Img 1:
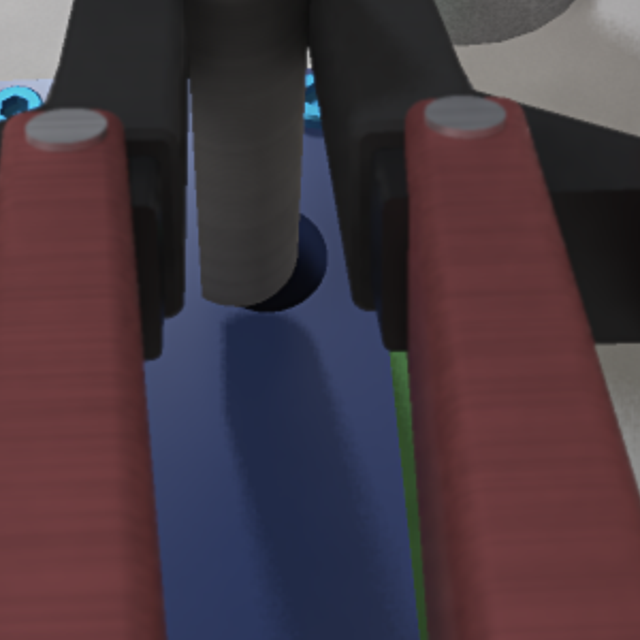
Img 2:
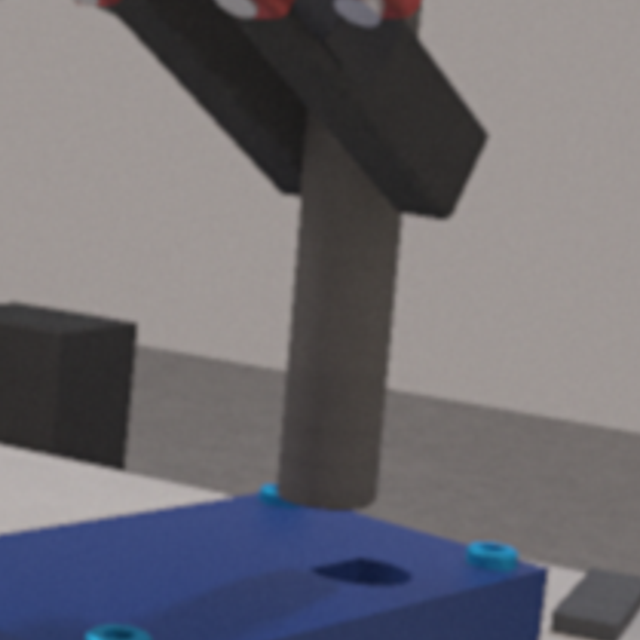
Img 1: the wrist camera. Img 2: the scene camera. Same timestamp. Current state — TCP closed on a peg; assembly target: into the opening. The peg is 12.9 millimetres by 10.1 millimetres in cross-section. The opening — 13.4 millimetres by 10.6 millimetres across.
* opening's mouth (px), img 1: (267, 256)
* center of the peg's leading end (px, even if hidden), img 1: (236, 250)
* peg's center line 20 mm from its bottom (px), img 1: (234, 152)
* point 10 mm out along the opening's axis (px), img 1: (266, 208)
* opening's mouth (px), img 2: (359, 570)
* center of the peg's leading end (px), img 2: (325, 496)
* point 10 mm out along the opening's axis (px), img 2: (367, 493)
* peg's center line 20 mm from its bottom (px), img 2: (338, 340)
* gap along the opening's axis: 9.2 mm
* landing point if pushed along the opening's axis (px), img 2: (317, 568)
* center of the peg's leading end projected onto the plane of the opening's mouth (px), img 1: (238, 294)
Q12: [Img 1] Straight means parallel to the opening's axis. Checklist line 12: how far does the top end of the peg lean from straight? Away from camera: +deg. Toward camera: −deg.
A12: -3°
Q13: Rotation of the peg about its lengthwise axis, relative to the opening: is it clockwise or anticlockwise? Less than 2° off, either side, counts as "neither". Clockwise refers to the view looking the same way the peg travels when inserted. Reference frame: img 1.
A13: neither
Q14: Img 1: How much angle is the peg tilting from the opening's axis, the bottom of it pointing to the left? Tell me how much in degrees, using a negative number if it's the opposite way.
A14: 1
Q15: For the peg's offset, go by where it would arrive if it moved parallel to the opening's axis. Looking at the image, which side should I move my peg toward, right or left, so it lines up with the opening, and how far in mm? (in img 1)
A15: Right, 3.3 mm
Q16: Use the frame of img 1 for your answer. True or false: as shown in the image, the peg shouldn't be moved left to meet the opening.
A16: True
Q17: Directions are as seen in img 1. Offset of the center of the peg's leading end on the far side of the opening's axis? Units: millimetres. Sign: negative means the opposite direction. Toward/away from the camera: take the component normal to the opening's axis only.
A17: -4.3
